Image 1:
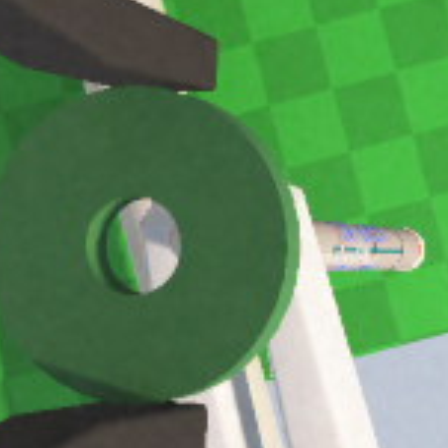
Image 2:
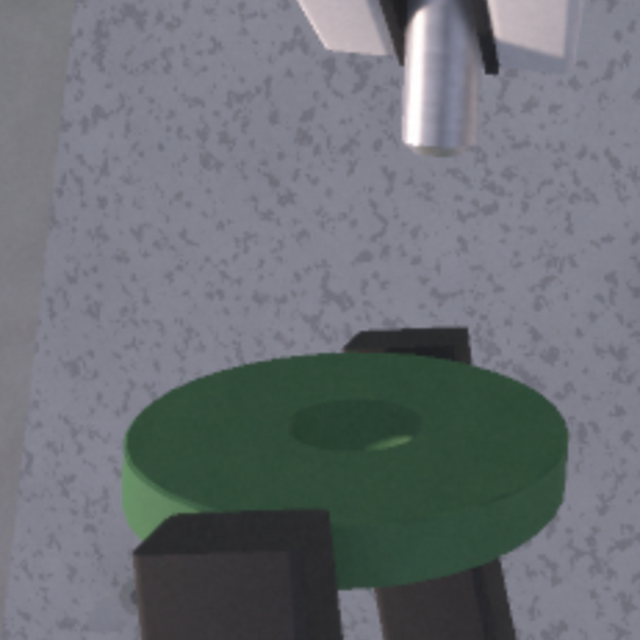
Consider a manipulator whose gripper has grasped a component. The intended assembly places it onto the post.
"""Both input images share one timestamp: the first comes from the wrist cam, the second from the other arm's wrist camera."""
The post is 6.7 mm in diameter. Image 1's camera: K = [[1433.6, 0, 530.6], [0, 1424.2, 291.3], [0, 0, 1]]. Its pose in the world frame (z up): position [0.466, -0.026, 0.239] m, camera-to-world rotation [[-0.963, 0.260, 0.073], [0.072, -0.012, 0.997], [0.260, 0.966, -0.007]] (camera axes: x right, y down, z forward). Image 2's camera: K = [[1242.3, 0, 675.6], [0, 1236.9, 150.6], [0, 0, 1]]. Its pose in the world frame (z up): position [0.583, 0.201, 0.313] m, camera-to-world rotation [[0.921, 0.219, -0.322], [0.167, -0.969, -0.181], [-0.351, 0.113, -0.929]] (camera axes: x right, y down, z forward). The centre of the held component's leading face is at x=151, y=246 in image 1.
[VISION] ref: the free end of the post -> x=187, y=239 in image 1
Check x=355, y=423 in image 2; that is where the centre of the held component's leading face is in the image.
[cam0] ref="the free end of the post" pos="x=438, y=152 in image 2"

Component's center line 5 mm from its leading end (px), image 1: x=134, y=245
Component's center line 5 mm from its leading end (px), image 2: x=353, y=474
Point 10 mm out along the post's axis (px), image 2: x=433, y=259
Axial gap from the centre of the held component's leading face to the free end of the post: 26.1 mm
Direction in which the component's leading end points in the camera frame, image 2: [0.08, -0.98, -0.17]
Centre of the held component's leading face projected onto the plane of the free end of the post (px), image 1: x=227, y=248
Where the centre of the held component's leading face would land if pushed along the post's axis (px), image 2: x=367, y=148
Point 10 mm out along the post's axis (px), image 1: x=158, y=238
